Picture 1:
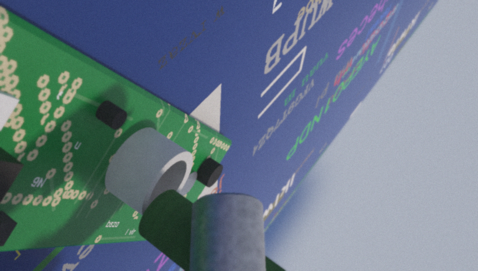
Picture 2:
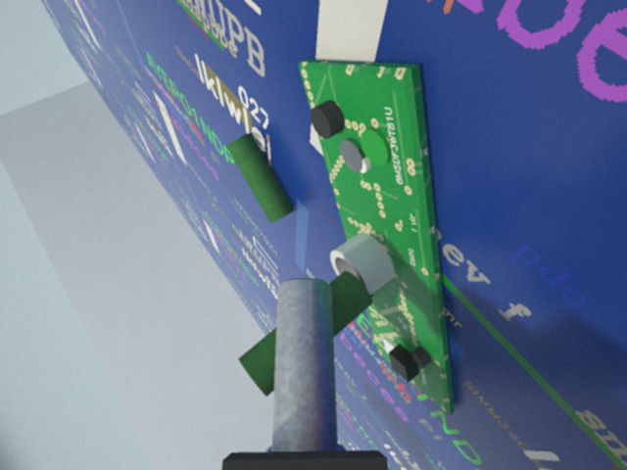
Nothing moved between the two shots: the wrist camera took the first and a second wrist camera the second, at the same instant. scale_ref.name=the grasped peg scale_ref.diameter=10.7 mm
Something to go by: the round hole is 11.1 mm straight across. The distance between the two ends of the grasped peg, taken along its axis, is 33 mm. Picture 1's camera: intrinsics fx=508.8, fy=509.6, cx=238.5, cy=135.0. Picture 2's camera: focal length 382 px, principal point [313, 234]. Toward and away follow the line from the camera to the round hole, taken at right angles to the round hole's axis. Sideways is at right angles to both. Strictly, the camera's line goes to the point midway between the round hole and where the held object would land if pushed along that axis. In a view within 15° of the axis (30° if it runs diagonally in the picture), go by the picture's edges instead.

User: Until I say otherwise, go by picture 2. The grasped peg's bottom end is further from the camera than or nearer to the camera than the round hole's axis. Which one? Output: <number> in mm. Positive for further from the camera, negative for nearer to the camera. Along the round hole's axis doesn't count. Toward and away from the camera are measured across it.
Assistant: -3.9
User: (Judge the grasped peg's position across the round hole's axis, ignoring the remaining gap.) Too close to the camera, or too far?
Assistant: Too close.
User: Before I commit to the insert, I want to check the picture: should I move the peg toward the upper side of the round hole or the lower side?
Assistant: Move it toward the upper side in the picture.
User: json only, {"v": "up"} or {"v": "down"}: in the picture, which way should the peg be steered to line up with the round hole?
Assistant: {"v": "up"}
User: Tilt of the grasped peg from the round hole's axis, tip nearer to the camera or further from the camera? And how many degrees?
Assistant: 4° nearer
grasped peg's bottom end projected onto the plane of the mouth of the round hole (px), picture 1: [153, 209]
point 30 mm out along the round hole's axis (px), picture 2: [251, 344]
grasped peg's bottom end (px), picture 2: [357, 287]
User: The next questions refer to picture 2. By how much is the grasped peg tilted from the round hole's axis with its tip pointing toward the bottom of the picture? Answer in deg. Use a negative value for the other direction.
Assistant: -4
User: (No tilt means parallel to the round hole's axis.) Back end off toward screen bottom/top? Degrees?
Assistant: Toward screen bottom, 4°
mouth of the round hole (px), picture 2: [348, 275]
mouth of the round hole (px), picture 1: [168, 185]
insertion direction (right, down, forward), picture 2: [0.80, -0.51, 0.32]
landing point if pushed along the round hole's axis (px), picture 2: [361, 284]
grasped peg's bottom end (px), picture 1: [158, 213]
